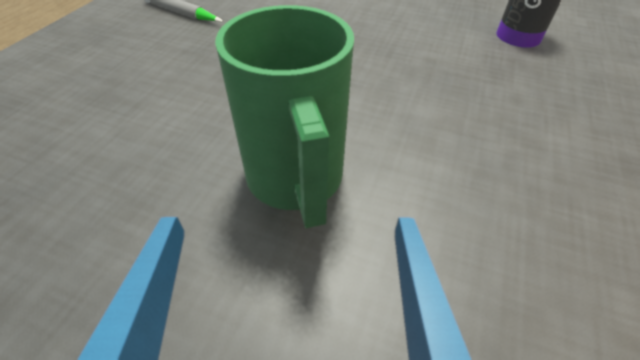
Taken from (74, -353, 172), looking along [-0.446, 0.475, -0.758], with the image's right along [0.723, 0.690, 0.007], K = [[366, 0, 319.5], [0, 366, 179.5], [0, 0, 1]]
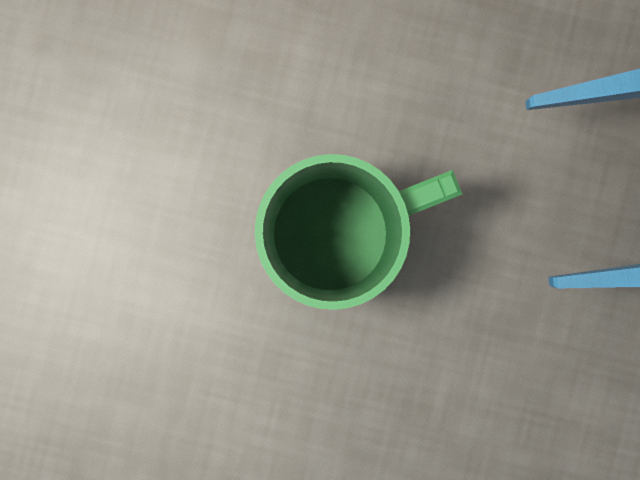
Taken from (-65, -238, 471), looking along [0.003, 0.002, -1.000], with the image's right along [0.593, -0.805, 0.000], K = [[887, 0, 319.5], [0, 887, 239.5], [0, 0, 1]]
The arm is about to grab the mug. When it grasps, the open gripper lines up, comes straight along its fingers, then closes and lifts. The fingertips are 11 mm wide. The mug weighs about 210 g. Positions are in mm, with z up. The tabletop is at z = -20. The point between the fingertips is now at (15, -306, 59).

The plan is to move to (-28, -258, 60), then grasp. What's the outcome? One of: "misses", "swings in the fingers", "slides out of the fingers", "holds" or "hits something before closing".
holds

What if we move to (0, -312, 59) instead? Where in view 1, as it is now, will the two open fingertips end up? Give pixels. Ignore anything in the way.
(144, 211) and (354, 212)

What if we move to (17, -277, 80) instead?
(239, 147) and (458, 148)
